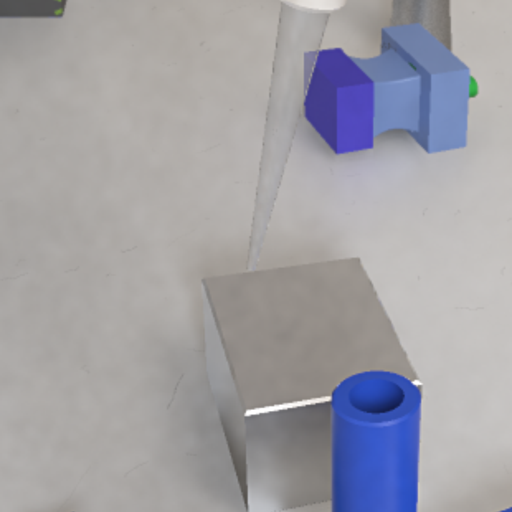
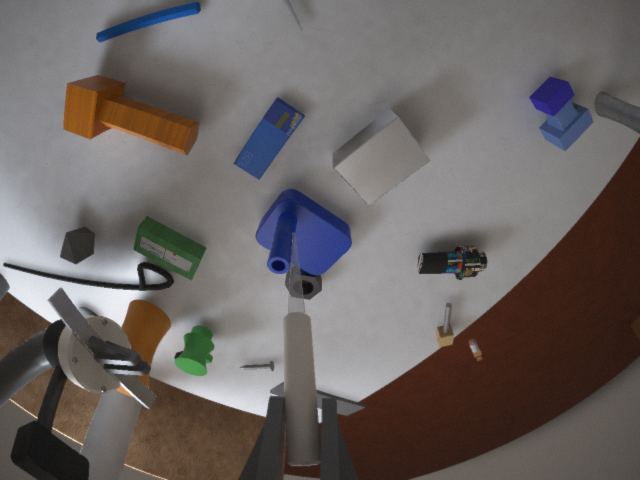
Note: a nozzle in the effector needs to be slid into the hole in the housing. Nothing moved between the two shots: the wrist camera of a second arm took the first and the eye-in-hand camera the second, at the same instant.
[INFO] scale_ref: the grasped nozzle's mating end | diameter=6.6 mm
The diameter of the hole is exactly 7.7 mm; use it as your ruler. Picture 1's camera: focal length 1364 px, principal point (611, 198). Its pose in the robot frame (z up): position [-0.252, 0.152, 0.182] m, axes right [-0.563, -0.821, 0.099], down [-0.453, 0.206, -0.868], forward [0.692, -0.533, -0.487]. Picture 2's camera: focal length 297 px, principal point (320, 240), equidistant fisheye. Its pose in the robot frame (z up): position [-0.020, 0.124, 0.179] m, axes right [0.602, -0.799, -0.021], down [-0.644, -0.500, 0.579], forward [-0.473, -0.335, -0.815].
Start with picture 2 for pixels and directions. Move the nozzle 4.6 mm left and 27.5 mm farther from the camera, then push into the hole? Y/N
No. Swing the nozzle's tail end 8 deg left and 9 deg closer to the camera, pivoting on its leading end. Then make that move, and guide it straight in.
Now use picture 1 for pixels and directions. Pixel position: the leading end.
(250, 268)
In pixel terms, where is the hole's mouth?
(376, 396)
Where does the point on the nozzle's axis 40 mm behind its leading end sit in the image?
(302, 21)
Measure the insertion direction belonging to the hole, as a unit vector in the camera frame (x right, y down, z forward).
[-0.10, 0.87, 0.49]
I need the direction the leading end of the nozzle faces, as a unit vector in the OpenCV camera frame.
[-0.29, 0.85, 0.43]
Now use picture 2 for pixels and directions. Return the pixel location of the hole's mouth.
(278, 265)
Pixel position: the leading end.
(294, 233)
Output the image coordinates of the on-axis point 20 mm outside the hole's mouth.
(273, 293)
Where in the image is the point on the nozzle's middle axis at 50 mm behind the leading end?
(297, 334)
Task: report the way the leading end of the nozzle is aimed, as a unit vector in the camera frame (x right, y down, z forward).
[-0.08, -0.71, 0.70]
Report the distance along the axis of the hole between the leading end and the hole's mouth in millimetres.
7.6 mm
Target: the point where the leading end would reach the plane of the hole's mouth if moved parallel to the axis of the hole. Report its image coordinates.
(295, 224)
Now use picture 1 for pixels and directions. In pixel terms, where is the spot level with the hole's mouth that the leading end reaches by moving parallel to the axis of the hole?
(252, 310)
